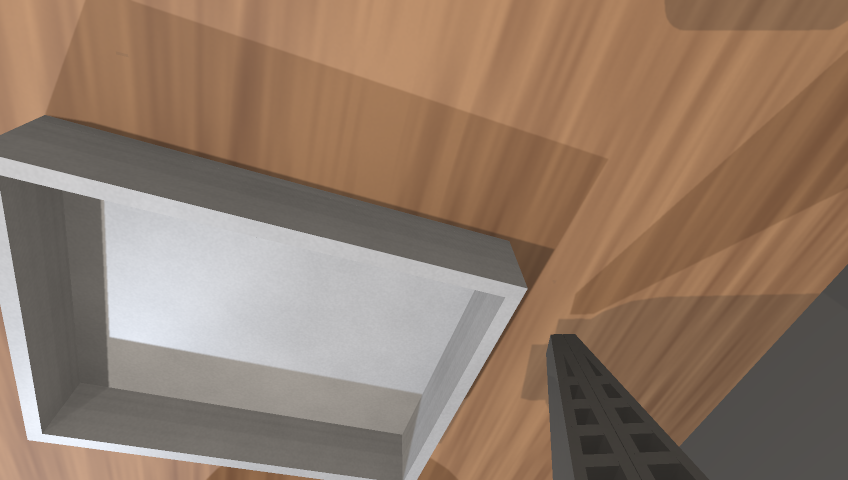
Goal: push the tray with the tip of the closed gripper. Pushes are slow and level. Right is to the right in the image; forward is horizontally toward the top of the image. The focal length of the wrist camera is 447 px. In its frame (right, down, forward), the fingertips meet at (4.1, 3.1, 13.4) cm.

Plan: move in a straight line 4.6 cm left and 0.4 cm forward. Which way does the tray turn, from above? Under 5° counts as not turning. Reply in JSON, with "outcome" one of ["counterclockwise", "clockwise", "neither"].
{"outcome": "neither"}
